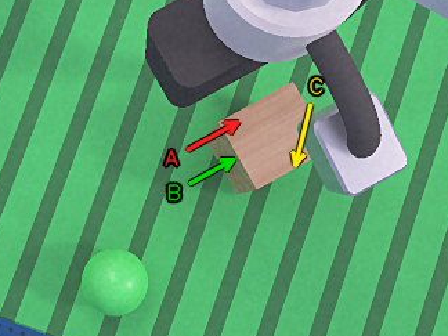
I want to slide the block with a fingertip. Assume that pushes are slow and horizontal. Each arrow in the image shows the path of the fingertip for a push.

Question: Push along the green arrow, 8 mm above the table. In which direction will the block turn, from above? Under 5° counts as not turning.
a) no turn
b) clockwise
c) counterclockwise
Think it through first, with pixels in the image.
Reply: The push goes from (190, 183) to (233, 159).
In the image, it goes mostly right.
The center of mass is at (262, 142). Projected to the push's height, it's at (253, 147).
The push's line passes through the center of mass.
Pushing right, through the center of mass, slides it with almost no turn.
Answer: a
